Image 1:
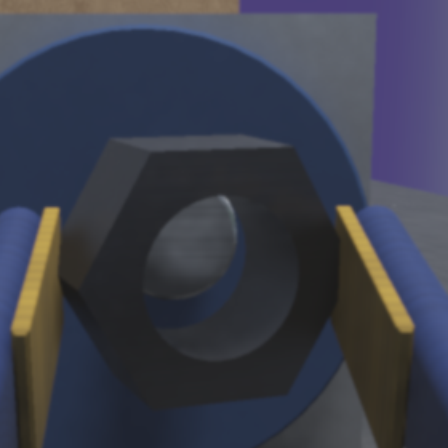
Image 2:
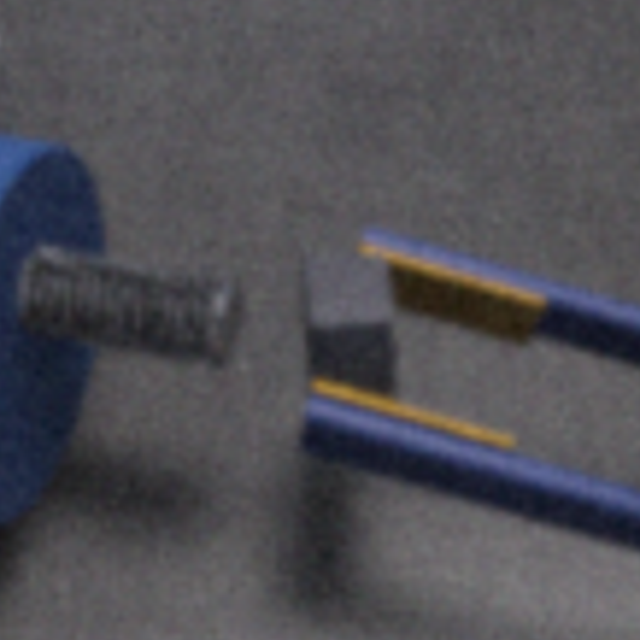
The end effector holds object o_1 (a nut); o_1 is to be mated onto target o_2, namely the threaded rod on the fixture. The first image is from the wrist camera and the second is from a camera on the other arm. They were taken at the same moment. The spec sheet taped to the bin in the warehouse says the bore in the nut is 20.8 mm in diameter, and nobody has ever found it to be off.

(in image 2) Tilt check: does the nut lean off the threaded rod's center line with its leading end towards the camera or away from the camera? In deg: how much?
towards, 13°
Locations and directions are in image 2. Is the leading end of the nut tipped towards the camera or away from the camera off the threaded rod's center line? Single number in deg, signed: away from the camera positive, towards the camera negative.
-13
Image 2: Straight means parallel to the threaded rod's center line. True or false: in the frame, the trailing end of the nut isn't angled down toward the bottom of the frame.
True
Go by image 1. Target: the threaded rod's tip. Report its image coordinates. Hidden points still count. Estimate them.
(173, 237)
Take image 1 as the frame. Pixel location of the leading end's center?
(175, 255)
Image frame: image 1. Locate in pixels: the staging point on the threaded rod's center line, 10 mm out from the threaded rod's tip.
(174, 247)
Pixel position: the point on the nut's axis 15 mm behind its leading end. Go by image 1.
(216, 276)
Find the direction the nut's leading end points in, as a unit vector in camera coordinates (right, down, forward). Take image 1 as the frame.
[-0.36, -0.25, 0.90]
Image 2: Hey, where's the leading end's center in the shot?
(306, 340)
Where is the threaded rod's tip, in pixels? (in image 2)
(231, 325)
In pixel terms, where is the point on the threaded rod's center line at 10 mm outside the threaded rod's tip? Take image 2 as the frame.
(276, 334)
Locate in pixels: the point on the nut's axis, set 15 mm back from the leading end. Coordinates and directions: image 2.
(378, 335)
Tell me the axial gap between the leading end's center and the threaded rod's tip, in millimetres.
16.7 mm
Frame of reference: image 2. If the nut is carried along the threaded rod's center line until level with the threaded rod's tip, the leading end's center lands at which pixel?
(231, 325)
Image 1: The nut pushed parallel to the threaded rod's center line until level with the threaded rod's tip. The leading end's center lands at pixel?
(173, 237)
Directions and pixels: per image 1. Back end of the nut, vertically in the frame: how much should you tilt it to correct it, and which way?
2°, up
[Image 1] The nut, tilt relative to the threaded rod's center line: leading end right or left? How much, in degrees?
left, 19°
